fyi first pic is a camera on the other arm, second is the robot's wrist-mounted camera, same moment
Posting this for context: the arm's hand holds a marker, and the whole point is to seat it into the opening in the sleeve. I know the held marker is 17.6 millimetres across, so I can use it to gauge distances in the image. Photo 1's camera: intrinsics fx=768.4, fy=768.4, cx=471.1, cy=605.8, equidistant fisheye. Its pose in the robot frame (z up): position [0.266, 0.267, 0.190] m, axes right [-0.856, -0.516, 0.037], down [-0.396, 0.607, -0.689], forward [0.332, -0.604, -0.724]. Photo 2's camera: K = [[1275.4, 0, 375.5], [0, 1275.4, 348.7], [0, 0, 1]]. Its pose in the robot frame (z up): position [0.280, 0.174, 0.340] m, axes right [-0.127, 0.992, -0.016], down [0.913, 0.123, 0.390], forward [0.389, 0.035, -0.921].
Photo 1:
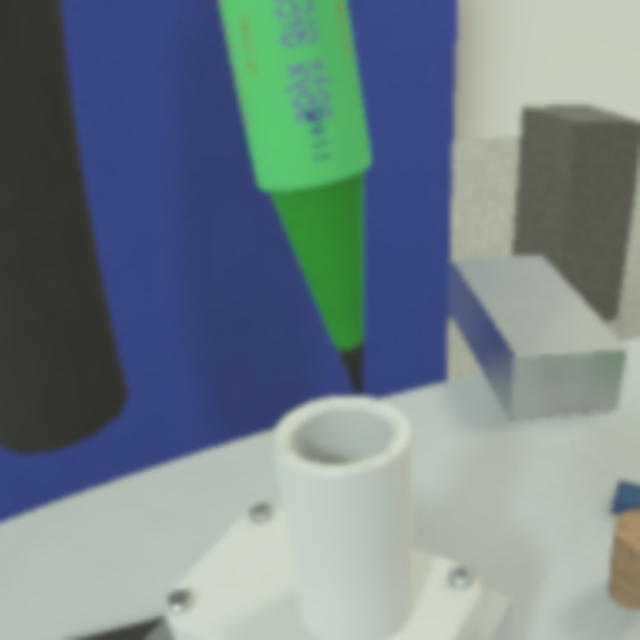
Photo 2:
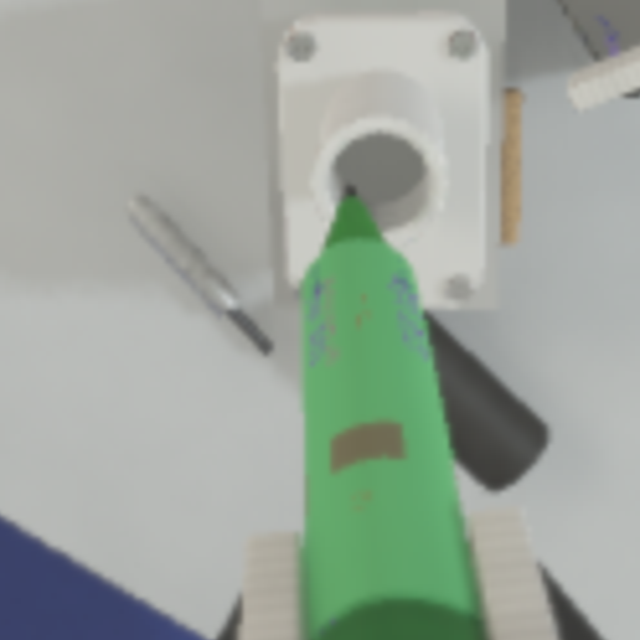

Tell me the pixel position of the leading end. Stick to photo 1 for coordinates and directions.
x=359, y=391
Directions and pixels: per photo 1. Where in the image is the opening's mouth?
x=341, y=431
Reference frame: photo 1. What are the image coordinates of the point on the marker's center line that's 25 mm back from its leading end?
x=333, y=264
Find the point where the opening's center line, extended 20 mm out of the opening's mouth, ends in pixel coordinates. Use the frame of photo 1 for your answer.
x=334, y=331
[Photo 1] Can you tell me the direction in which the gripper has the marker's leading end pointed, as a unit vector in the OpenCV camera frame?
[0.09, 0.67, 0.74]
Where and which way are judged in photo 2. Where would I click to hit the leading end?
x=348, y=188
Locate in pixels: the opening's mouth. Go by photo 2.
x=379, y=184
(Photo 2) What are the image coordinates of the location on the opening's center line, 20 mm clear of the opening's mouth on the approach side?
x=377, y=216
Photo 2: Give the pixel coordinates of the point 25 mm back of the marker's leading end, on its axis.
x=354, y=246
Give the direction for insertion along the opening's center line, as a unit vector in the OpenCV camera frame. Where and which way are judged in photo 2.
[0.02, -0.39, 0.92]
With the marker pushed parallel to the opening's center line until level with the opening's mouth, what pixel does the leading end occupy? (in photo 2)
x=349, y=180
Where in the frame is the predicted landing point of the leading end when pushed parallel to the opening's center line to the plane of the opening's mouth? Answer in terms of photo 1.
x=360, y=417
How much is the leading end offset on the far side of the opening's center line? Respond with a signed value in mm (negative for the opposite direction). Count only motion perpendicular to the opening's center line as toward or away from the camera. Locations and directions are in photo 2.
-0.3
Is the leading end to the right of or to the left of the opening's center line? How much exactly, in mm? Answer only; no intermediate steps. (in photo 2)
5.5 mm left
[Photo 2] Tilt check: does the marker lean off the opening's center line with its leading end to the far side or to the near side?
near side
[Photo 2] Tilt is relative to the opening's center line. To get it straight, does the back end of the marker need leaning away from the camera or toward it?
Toward the camera
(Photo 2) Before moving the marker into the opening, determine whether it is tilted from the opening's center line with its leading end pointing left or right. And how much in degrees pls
4.8° left
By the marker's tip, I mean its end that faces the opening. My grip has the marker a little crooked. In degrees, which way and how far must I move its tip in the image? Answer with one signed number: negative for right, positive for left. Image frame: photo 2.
-4.8°
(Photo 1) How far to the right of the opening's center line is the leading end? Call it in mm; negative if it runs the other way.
+3.6
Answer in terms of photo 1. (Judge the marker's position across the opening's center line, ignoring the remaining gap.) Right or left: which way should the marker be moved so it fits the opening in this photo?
left
